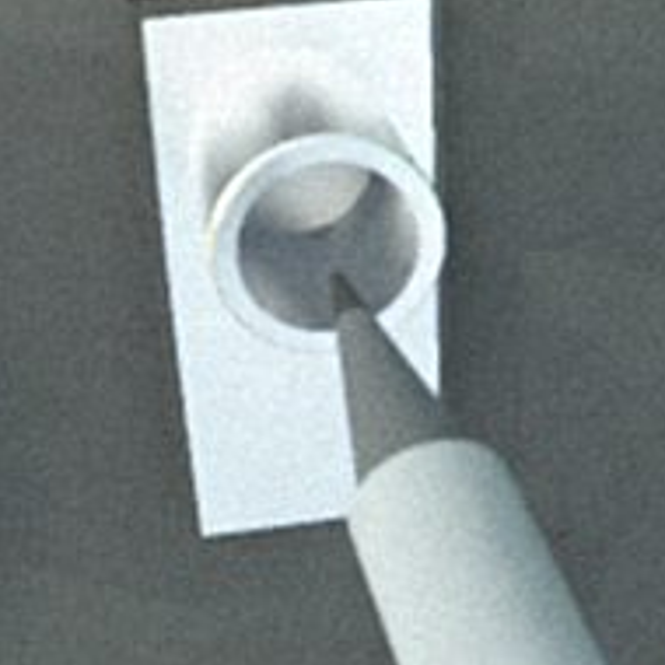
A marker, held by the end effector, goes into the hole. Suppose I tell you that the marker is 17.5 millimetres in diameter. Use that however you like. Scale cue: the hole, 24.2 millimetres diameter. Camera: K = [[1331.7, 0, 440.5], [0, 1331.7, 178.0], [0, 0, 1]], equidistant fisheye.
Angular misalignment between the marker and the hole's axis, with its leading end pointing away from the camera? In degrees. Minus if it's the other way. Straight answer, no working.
-10.7
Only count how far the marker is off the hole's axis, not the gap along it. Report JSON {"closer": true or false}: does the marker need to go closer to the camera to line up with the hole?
{"closer": true}
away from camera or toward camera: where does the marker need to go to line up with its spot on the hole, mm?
toward camera, 2.9 mm
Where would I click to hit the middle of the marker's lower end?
(335, 276)
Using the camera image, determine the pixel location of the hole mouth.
(329, 249)
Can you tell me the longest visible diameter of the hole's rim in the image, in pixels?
188 px
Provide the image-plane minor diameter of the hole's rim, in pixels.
169 px
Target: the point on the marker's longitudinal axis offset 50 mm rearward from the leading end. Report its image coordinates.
(454, 560)
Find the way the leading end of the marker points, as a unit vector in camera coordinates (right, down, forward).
[-0.30, -0.51, 0.81]
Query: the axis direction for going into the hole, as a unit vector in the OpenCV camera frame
[-0.23, -0.36, 0.90]
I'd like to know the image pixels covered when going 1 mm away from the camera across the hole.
7.0
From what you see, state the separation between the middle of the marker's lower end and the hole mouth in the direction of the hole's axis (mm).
2.1 mm
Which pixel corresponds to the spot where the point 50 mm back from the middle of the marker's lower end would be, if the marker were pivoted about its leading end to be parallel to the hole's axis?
(423, 500)
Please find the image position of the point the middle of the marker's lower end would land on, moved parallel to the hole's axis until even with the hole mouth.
(332, 269)
